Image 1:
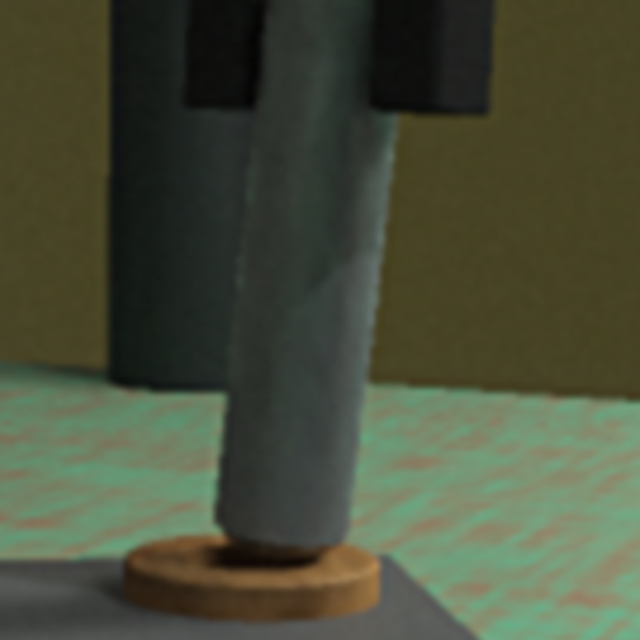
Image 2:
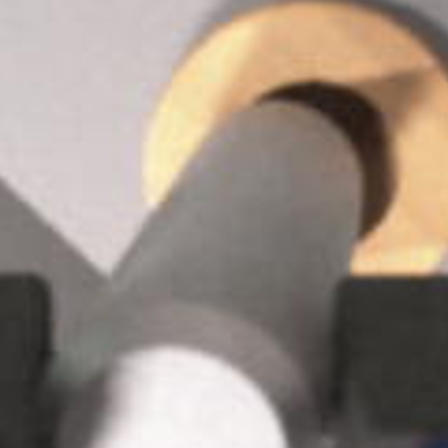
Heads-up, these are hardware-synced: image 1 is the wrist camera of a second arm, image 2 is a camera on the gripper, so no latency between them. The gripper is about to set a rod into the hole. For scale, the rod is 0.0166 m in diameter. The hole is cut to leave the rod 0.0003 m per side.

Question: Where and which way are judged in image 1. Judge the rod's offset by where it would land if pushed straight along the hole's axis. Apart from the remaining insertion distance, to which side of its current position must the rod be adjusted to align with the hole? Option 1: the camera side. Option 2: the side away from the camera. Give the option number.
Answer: 2
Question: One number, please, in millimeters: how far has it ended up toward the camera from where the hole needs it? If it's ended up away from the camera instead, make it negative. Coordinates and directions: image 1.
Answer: +1.2 mm
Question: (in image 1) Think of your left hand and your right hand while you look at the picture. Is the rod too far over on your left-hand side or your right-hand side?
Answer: It's too far over on the right-hand side.
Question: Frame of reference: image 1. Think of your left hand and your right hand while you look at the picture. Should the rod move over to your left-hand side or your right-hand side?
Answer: It should move over to the left-hand side.
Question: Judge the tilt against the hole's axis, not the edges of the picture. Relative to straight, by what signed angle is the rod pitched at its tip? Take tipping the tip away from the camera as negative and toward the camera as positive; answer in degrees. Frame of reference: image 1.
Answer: -4°
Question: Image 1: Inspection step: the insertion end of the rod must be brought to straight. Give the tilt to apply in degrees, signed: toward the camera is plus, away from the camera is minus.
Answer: 4°
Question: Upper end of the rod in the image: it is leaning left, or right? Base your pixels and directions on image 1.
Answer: right
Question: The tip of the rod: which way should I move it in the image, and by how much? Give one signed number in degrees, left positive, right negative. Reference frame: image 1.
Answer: -5°
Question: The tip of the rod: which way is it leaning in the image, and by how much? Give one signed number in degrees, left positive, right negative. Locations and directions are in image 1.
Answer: 5°
